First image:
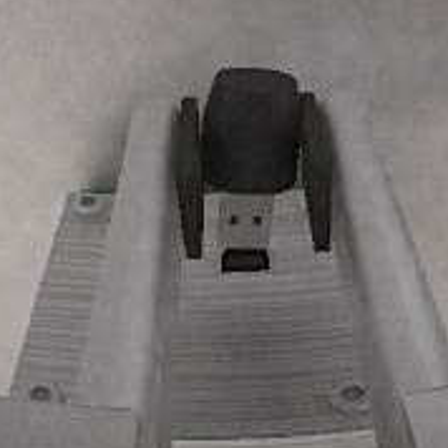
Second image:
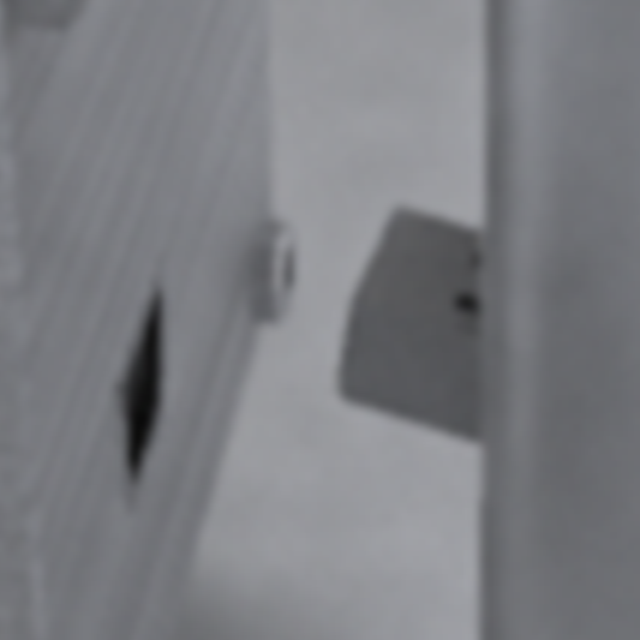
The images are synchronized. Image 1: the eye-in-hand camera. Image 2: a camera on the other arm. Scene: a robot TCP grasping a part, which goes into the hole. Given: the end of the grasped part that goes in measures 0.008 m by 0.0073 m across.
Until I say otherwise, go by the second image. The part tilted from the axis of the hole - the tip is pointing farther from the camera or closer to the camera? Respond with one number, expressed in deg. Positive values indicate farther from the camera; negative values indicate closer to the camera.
0
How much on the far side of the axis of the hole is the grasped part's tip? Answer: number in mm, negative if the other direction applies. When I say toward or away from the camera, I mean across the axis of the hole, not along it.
-4.3
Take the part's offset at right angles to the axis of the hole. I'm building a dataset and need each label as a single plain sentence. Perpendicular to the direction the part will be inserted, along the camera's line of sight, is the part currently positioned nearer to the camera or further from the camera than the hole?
It is positioned nearer to the camera.
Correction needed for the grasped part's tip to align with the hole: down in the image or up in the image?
Down
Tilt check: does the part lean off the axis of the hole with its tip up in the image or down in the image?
Up
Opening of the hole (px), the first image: [244, 257]
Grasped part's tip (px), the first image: [242, 237]
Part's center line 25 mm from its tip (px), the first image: [254, 104]
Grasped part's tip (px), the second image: [362, 307]
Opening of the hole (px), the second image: [143, 392]
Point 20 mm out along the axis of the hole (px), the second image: [527, 431]
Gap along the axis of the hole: 11.6 mm
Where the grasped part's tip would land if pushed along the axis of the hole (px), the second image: [138, 285]
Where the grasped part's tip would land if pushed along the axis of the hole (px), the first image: [246, 283]
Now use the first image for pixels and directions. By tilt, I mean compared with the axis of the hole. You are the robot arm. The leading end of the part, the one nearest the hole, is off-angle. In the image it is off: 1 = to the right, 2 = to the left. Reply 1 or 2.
2
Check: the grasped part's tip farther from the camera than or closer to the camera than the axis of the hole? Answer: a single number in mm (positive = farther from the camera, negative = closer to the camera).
-6.8
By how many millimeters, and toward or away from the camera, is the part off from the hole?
6.8 mm toward the camera.
